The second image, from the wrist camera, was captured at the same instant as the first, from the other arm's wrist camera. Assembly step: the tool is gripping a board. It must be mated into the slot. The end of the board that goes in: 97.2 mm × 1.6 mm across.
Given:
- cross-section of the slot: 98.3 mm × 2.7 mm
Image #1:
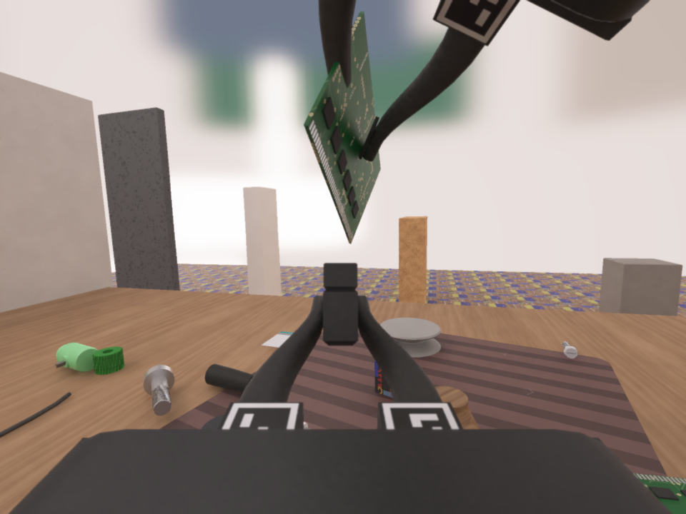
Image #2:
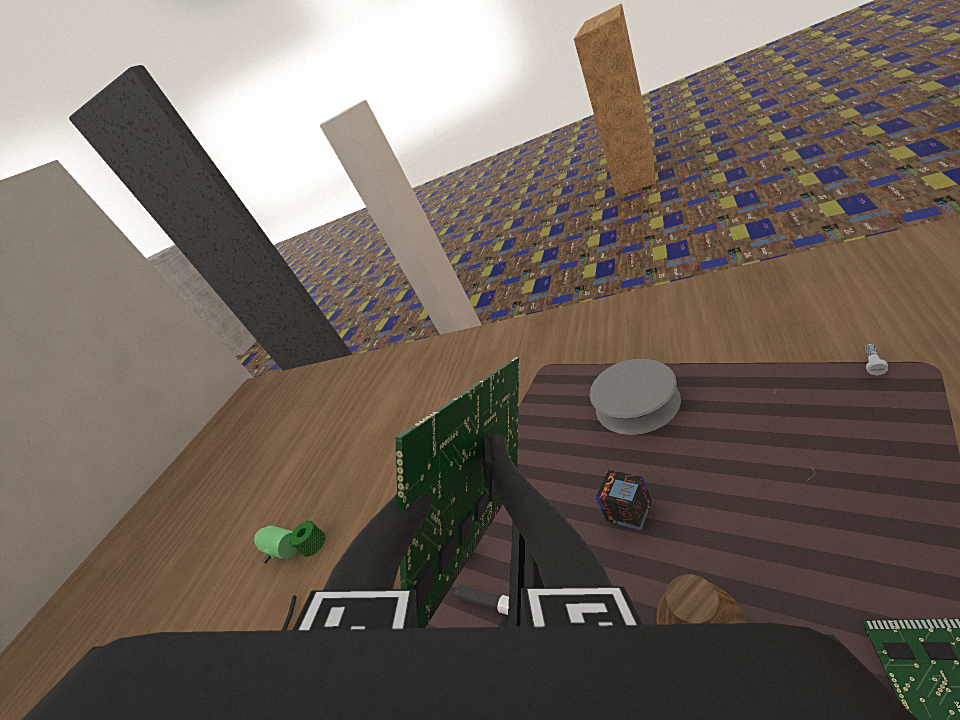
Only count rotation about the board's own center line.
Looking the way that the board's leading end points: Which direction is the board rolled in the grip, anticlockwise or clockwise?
Clockwise
